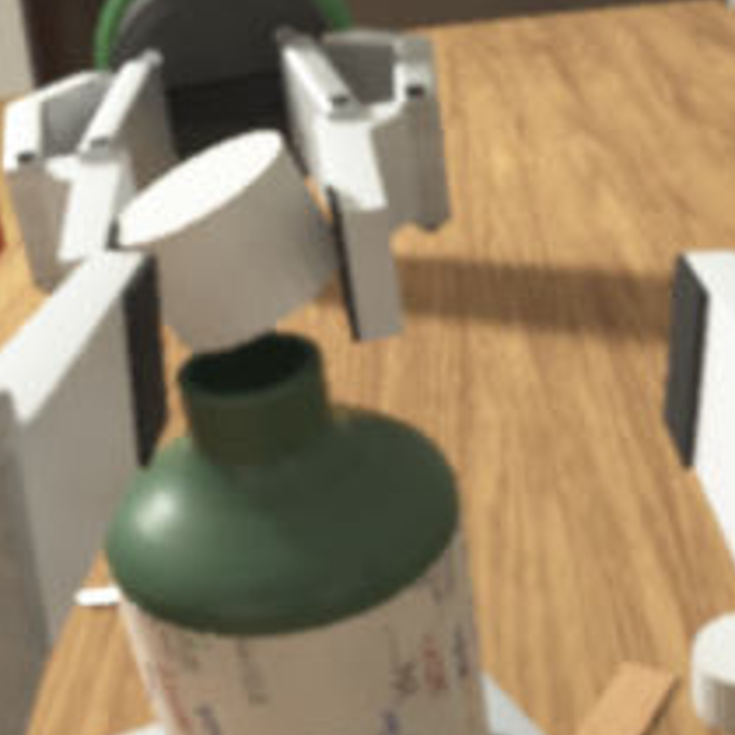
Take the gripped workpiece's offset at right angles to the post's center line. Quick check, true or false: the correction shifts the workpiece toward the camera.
True
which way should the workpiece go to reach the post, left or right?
left
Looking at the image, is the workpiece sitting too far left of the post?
No
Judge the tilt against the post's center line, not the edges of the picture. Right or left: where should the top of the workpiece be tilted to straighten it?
right
